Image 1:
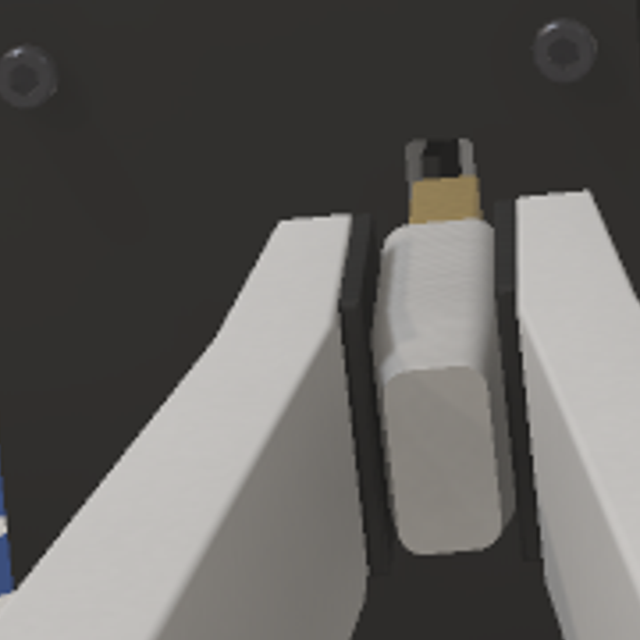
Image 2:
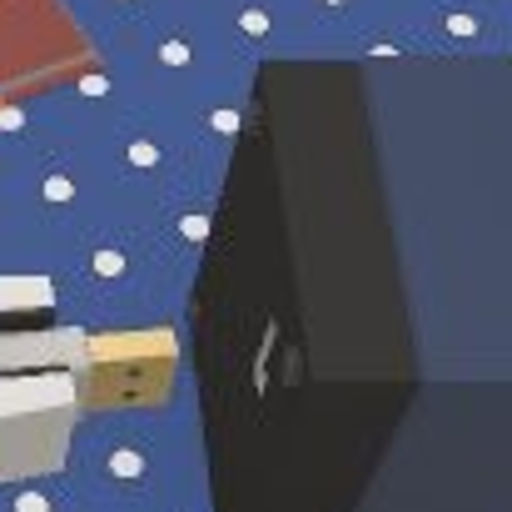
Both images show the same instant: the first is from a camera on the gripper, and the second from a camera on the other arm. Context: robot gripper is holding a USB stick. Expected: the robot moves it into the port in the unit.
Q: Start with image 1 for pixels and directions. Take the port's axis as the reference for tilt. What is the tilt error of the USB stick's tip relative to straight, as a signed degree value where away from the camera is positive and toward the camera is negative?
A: +2.5°
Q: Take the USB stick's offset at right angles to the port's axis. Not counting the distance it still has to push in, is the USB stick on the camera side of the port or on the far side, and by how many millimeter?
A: On the camera side, 2.8 mm.
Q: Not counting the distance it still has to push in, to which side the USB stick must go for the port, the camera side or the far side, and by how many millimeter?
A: To the far side, 2.8 mm.
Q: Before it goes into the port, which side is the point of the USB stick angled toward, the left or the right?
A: It's angled toward the left.
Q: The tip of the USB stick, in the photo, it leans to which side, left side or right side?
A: left
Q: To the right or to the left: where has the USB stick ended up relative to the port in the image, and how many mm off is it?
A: To the right, 1.6 mm
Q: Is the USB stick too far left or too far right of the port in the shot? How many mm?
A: Right, 1.6 mm
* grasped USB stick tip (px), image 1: (453, 260)
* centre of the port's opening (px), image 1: (444, 221)
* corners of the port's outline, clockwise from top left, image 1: (404, 141), (471, 138), (485, 300), (418, 302)
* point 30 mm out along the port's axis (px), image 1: (384, 379)
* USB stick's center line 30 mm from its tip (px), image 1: (444, 437)
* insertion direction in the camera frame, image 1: [0.10, -0.14, 0.99]
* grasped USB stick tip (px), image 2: (170, 366)
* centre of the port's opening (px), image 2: (266, 356)
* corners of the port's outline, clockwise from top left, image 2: (273, 315), (278, 347), (259, 397), (254, 366)
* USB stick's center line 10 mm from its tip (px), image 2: (97, 373)
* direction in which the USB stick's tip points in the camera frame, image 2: [0.99, -0.10, 0.11]
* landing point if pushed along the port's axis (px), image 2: (271, 365)
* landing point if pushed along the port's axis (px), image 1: (477, 195)
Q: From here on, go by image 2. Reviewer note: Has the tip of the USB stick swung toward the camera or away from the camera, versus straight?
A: The tip has swung 3.3° away from the camera.
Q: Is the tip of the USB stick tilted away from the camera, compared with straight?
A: Yes
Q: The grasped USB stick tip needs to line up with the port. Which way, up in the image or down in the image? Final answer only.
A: up
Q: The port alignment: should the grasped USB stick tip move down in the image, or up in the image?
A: up
